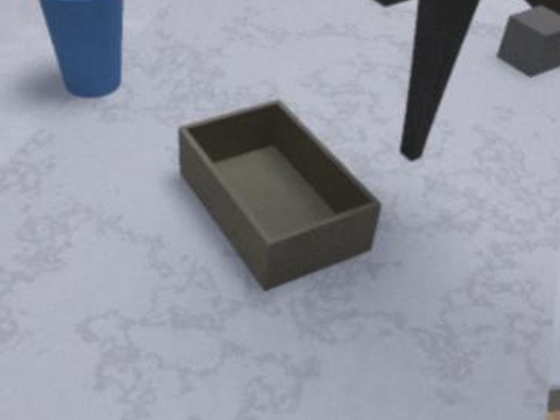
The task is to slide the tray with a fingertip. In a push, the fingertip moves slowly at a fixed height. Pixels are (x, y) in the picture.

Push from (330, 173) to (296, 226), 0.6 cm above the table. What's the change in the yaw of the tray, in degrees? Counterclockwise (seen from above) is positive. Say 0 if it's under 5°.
-27
